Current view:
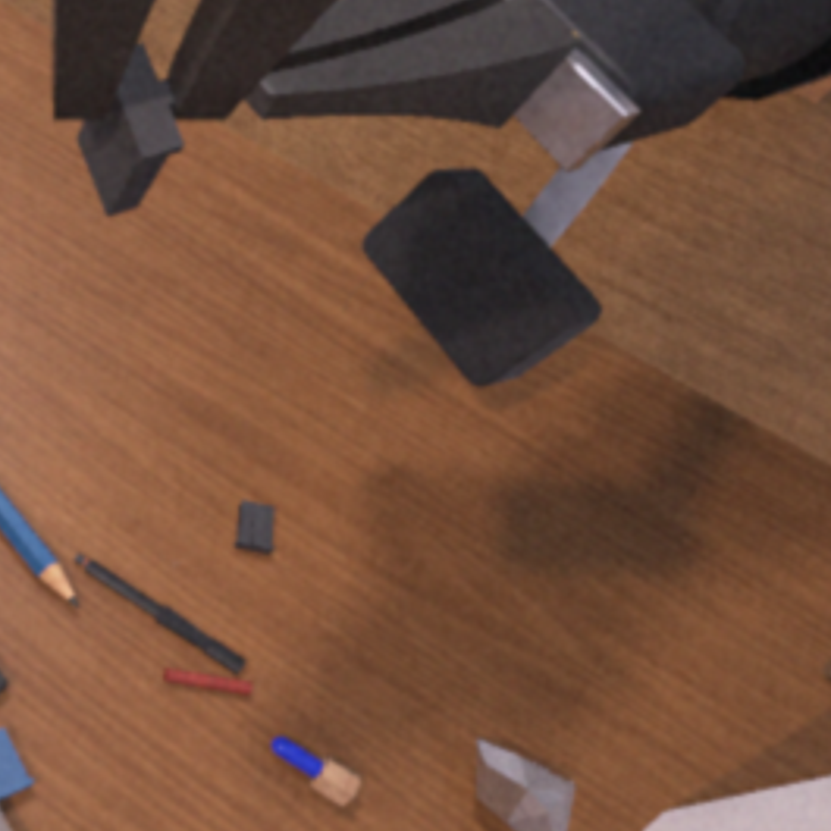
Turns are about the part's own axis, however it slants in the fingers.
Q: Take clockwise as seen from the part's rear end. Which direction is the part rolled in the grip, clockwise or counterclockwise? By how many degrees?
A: counterclockwise, 18.4°

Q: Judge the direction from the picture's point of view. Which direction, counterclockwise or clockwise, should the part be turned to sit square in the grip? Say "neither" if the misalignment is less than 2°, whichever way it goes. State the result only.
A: clockwise

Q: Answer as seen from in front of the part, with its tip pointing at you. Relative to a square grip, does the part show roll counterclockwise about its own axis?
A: no

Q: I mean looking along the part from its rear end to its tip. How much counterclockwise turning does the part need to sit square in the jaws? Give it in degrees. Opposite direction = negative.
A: -18.4
